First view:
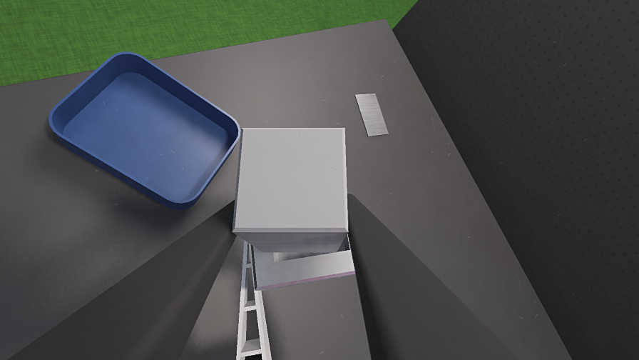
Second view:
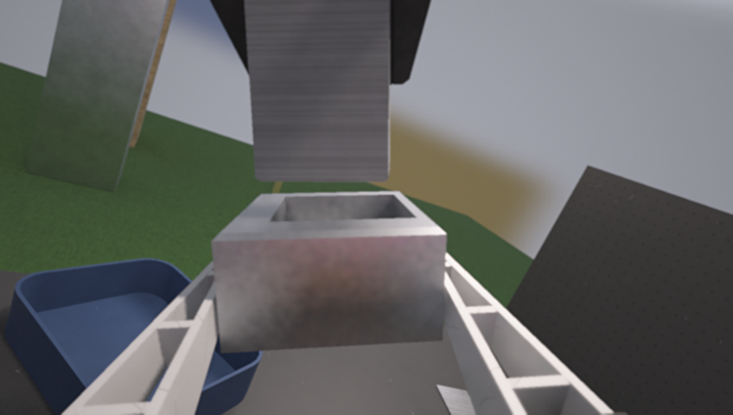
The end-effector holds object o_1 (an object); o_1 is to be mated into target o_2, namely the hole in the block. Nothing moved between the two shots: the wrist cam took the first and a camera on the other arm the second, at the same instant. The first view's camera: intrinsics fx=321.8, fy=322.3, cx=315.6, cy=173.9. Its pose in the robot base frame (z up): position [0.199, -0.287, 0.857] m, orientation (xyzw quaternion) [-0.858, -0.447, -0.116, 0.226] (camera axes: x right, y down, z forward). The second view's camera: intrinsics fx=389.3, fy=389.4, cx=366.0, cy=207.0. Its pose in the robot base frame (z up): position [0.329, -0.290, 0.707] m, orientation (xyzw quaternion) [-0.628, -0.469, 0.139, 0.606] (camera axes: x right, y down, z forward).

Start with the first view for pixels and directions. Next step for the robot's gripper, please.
Turn the object 9° counterclockwise, as seen from its tail end. Shift the object 3 mm right. Then slide it straight in.
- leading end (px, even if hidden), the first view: (300, 216)
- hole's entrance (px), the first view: (306, 218)
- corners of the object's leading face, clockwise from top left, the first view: (268, 184), (332, 184), (334, 250), (265, 250)
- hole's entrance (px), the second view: (341, 205)
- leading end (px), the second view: (331, 174)
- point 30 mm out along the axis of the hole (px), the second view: (340, 122)
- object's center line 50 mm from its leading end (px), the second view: (328, 26)
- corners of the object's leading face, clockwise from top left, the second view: (260, 181), (292, 169), (386, 169), (384, 181)
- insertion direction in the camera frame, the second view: [0.01, 0.98, 0.20]
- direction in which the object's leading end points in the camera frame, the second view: [0.01, 0.98, 0.20]
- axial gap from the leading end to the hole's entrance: 12 mm
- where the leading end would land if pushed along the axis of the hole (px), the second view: (332, 206)
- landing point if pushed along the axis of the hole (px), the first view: (301, 220)
